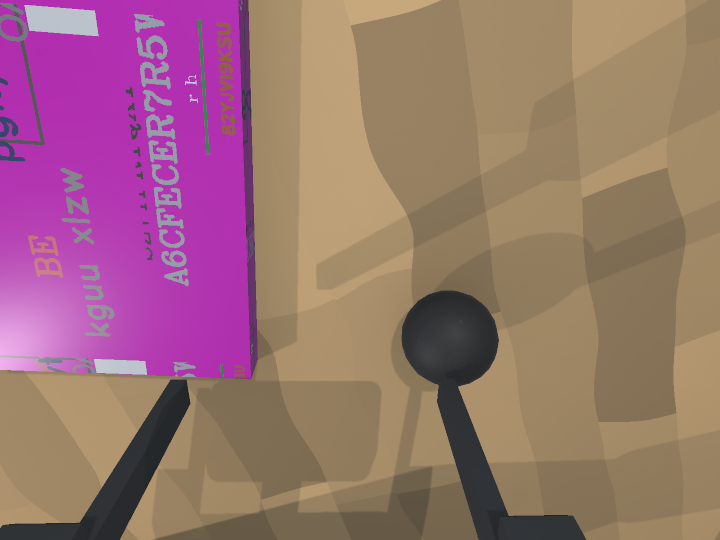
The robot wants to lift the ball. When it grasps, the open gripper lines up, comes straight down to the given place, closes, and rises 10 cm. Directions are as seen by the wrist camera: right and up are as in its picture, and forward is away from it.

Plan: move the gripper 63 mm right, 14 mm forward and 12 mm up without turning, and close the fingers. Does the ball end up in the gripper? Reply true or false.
true

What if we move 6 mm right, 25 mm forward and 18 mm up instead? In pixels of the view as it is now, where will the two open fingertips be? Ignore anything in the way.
(231, 323) and (440, 323)

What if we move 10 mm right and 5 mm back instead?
(216, 394) and (473, 392)

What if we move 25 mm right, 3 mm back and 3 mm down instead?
(265, 400) and (517, 399)

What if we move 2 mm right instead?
(194, 390) and (442, 388)

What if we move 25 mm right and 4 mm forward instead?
(270, 386) and (509, 385)

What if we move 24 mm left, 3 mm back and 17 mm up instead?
(110, 339) and (365, 339)

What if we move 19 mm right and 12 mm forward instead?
(257, 379) and (484, 378)
